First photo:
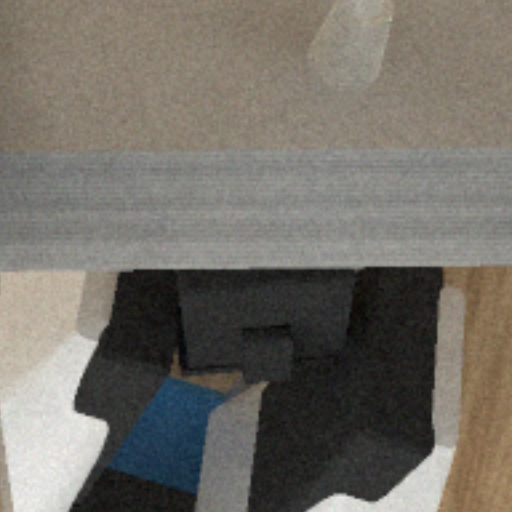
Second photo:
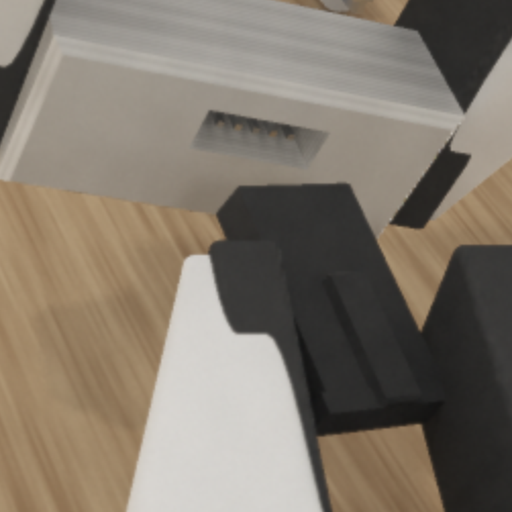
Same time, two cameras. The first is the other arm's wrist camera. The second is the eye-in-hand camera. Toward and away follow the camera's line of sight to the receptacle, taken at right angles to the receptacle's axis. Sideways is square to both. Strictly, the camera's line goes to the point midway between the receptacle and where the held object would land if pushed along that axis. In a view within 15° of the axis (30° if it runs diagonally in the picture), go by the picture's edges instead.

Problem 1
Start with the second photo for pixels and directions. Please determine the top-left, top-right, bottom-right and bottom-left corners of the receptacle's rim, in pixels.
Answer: (209, 109), (330, 132), (307, 169), (188, 148)

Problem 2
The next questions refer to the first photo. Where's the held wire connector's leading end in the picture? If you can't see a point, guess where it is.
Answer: (262, 257)

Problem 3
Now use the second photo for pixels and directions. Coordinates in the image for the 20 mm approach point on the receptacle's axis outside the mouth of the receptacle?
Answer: (314, 282)

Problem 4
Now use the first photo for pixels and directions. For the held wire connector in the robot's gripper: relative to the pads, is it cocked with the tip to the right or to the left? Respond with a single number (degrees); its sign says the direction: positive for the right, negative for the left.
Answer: -16

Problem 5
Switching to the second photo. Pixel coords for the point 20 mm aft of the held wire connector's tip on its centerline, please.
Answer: (363, 379)

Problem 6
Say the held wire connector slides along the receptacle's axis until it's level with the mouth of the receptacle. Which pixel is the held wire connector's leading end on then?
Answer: (259, 138)

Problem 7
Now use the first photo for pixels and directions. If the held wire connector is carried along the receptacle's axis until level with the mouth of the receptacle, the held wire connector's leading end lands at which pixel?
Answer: (287, 196)

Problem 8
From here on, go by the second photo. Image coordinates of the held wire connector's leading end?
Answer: (281, 196)

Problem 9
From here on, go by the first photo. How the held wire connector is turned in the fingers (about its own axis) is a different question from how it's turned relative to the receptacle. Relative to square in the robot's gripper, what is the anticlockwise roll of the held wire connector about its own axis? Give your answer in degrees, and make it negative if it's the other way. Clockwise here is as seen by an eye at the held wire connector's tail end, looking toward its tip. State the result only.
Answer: -19

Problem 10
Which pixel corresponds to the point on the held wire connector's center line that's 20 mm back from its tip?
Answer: (261, 329)

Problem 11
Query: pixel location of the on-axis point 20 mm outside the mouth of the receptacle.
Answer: (233, 326)

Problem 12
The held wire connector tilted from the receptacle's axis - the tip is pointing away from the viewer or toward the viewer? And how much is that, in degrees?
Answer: Toward, 17°

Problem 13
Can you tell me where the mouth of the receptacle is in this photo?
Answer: (288, 194)

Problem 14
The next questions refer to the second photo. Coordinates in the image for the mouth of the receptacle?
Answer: (259, 140)

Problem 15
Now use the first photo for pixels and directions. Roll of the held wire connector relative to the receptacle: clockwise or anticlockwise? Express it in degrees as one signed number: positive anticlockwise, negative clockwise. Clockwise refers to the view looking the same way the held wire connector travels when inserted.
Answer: 0
